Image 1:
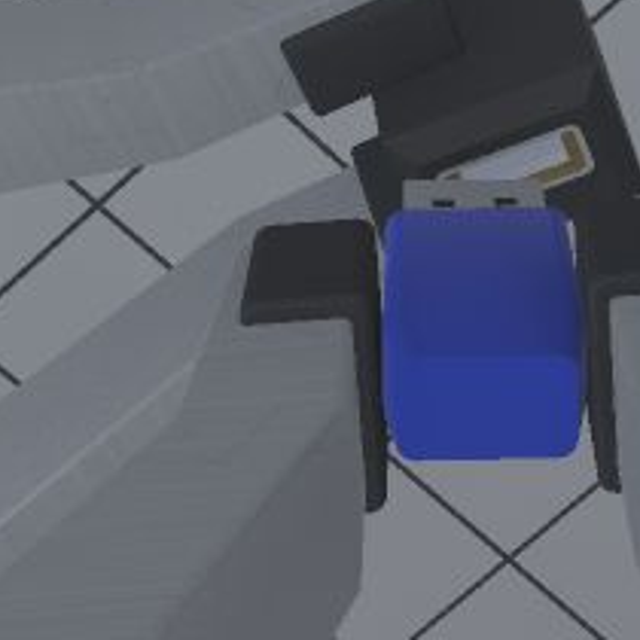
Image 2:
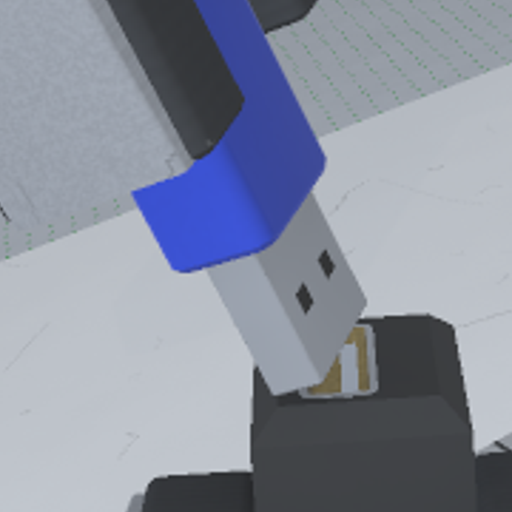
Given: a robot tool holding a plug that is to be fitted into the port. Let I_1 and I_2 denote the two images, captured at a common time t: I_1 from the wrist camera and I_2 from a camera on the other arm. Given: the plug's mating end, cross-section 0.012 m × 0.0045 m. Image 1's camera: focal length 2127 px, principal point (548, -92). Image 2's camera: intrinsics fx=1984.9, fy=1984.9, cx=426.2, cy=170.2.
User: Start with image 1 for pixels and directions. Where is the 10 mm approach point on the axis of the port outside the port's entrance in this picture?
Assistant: (535, 249)
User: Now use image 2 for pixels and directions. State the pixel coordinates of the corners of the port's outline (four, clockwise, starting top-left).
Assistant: (306, 330), (365, 326), (370, 391), (307, 395)
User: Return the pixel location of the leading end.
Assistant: (322, 349)
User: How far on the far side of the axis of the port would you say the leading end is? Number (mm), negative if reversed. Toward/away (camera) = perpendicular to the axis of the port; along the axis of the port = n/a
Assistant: -4
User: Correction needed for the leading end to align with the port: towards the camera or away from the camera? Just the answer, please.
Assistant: Away
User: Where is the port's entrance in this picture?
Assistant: (337, 360)
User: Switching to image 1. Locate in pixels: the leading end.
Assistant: (472, 202)
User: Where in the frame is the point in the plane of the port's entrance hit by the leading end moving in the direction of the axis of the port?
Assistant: (467, 180)
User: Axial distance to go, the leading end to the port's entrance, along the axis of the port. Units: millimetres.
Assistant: 3 mm
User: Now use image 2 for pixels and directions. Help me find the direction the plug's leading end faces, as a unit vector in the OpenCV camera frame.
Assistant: [0.41, 0.85, 0.33]
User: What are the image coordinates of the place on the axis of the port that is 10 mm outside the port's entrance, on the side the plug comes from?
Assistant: (329, 243)
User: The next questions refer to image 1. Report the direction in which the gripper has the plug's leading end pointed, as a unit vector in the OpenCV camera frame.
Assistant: [-0.06, -0.24, 0.97]
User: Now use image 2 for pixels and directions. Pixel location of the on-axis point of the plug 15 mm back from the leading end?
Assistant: (236, 184)
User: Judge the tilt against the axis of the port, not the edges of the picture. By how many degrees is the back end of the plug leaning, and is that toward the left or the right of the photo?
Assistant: 22°, toward the left.
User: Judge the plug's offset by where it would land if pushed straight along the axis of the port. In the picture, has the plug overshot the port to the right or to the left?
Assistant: It has overshot to the left.
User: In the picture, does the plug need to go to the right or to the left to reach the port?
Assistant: It needs to go to the right.
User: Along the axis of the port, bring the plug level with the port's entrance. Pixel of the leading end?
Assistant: (325, 383)
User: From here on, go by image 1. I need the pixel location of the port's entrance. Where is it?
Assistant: (515, 172)
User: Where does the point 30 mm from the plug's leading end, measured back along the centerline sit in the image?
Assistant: (483, 353)
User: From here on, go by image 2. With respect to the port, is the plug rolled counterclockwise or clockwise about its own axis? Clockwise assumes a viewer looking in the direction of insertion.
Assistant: Clockwise
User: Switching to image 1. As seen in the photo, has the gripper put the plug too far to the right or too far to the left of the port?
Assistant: It has put it too far to the left.
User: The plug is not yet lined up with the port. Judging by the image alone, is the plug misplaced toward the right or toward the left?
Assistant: Toward the left
